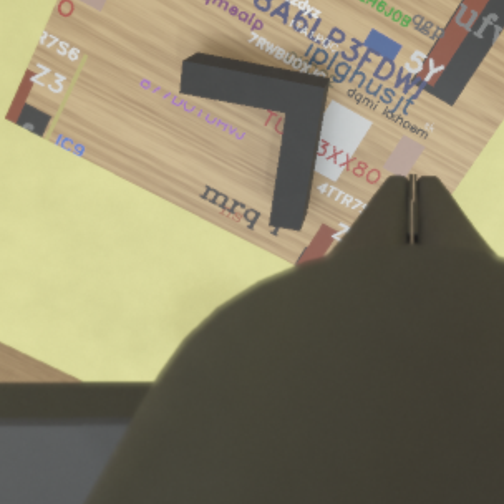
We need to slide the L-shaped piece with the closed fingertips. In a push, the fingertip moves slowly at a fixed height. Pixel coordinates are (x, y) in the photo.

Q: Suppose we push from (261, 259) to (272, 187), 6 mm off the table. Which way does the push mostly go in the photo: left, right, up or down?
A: up

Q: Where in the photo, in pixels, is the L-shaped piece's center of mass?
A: (276, 125)

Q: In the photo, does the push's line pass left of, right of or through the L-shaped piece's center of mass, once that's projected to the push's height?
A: Through it

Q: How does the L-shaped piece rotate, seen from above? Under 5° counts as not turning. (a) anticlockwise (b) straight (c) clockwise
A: b
